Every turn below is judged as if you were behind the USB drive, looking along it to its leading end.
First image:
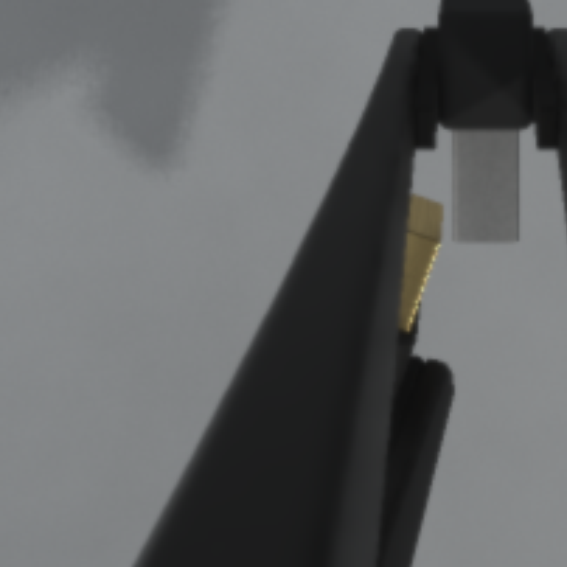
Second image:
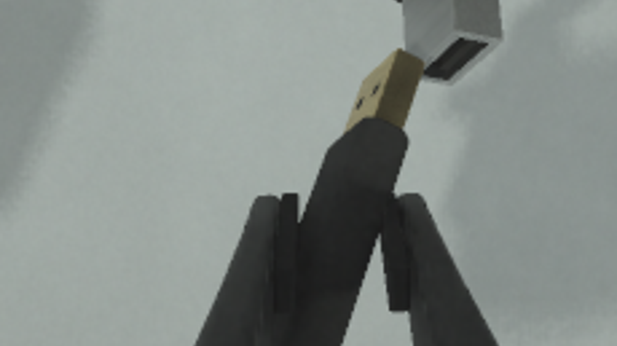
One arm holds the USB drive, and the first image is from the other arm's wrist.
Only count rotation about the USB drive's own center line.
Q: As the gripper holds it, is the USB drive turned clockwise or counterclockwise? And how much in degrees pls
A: clockwise, 23.8°
